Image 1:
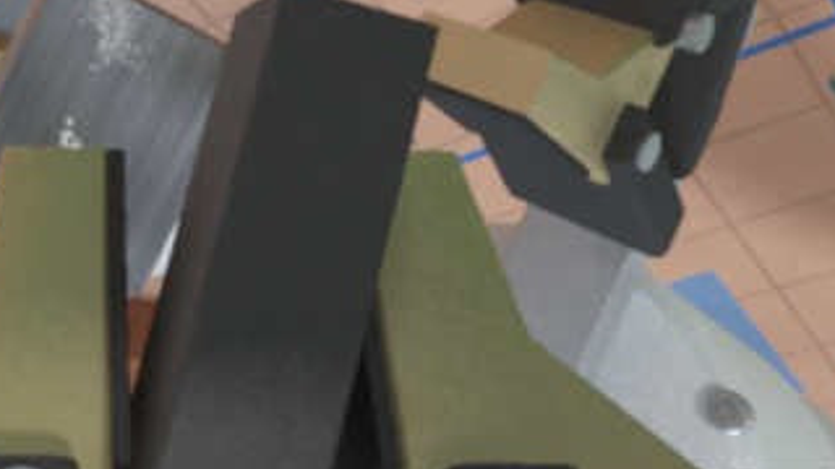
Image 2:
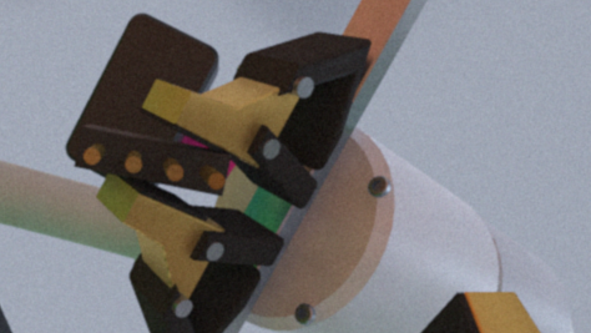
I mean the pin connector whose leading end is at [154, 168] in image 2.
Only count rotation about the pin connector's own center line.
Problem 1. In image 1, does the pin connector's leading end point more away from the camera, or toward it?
Away

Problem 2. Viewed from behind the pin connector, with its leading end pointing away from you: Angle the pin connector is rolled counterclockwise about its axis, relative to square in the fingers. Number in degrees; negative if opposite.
-16.1
